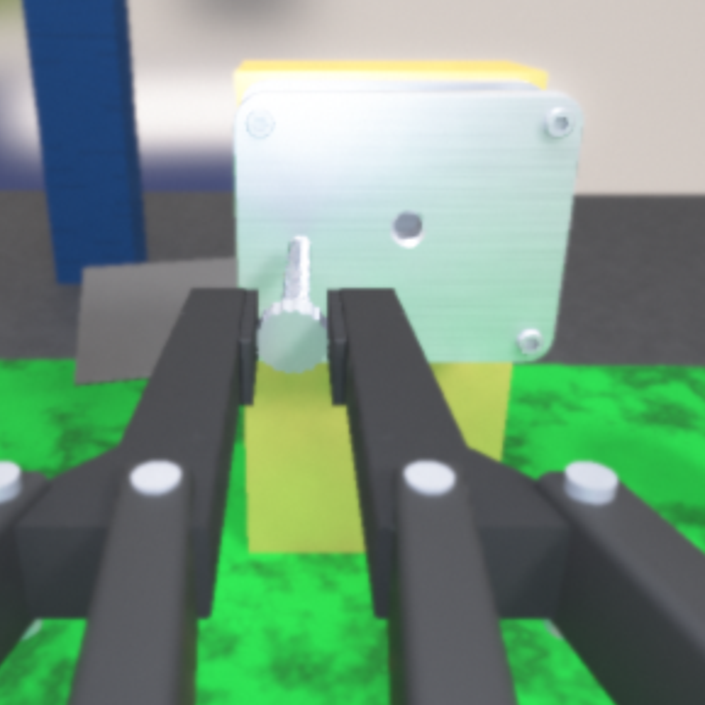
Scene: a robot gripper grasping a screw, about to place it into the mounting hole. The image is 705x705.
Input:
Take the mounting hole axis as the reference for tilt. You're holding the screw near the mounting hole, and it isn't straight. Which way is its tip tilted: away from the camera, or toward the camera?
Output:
toward

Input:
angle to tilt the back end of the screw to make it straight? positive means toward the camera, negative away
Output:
+5°

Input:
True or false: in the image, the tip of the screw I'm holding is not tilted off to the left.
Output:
True

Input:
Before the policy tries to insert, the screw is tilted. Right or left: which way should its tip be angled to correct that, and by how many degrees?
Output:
Left, 4 degrees

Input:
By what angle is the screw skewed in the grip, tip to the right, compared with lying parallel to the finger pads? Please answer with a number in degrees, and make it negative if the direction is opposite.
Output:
2

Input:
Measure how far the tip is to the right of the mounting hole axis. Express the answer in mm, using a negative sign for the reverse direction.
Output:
-22.8

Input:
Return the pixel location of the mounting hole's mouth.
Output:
(408, 228)

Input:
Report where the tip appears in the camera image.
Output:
(299, 247)

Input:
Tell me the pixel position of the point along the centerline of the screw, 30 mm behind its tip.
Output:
(294, 316)

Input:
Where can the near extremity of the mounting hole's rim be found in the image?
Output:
(405, 214)

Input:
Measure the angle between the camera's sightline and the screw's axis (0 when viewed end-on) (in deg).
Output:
23°

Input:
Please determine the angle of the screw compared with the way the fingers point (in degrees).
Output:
7°

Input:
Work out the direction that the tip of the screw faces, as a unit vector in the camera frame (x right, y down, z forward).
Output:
[0.04, -0.48, 0.88]

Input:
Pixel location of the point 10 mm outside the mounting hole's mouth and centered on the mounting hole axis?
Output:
(415, 241)

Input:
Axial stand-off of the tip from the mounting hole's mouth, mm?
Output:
6.3 mm

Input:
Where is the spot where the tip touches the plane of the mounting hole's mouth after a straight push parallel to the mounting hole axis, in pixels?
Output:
(299, 238)
